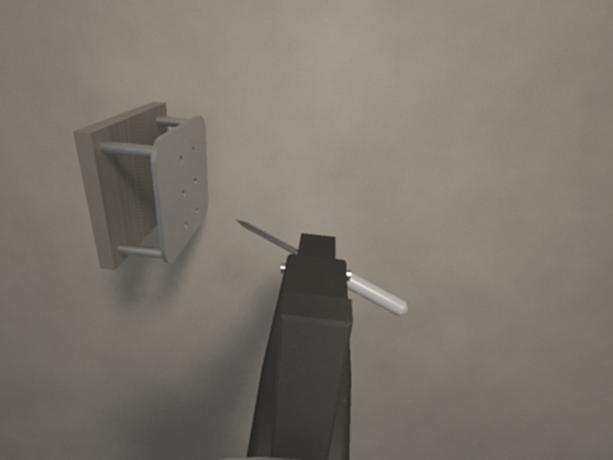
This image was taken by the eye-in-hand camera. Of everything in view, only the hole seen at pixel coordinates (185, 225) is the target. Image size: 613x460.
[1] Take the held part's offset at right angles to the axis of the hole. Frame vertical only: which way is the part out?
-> Toward the top
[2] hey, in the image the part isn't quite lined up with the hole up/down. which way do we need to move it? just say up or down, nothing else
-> down
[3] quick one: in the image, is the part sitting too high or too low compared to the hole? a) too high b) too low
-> a
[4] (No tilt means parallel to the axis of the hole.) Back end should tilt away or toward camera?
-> away
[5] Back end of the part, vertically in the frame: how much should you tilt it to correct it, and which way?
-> 22°, up
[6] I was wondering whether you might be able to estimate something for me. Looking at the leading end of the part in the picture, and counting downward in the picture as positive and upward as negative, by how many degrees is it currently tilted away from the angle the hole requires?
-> -22°
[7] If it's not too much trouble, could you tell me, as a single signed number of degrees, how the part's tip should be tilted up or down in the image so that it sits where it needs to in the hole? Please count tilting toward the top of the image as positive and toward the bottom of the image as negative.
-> -22°
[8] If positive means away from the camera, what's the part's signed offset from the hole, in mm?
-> -4.2 mm
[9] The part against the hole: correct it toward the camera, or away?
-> away
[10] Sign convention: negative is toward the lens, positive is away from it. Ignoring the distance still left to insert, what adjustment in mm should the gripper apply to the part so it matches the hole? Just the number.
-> 4.2
